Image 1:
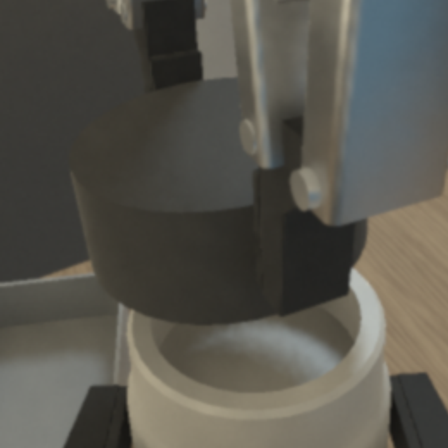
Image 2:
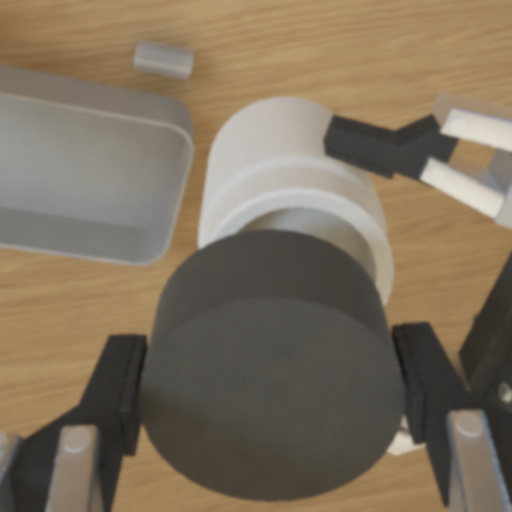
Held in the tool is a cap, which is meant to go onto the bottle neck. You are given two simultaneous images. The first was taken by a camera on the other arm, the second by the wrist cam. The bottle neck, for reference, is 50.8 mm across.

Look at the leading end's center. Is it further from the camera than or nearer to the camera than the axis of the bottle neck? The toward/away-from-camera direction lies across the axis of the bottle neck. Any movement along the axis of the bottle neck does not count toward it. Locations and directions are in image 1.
Further
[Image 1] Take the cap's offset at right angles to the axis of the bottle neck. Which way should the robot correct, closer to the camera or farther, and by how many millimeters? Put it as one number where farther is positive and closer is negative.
-6.4 mm
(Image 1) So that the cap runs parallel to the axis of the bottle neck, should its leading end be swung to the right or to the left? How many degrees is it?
Left, 3.3°
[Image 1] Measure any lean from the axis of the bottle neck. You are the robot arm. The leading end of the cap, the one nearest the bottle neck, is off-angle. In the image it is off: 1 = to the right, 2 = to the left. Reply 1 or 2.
1
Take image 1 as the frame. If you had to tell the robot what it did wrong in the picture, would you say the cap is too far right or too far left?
I'd say it's too far left.
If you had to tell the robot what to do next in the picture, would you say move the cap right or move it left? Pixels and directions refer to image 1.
I'd say move it right.
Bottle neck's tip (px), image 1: (255, 309)
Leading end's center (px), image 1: (228, 229)
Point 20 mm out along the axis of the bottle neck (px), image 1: (251, 224)
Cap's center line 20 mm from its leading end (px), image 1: (217, 139)
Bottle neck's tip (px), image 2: (297, 278)
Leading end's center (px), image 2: (270, 325)
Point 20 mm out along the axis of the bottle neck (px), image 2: (303, 333)
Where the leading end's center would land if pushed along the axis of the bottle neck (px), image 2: (268, 285)
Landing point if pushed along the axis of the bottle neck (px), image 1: (232, 290)
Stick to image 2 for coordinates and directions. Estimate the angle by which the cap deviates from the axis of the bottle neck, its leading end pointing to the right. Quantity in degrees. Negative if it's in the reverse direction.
1.1
